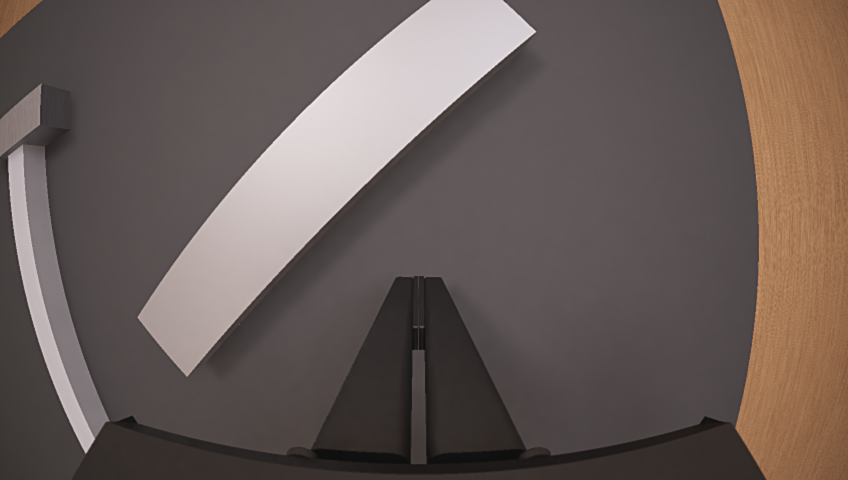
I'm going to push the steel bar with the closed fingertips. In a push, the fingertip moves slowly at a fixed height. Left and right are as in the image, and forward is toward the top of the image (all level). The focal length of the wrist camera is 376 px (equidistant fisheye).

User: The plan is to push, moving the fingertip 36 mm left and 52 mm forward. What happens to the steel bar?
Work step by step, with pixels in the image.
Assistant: The push goes from (418, 286) to (307, 128).
In the image, it goes mostly up.
The center of mass is at (309, 179).
The push's line passes right of the center of mass.
Pushing up, right of the center of mass, turns it counterclockwise.
Answer: It slides, and turns counterclockwise by about 20° (seen from above).
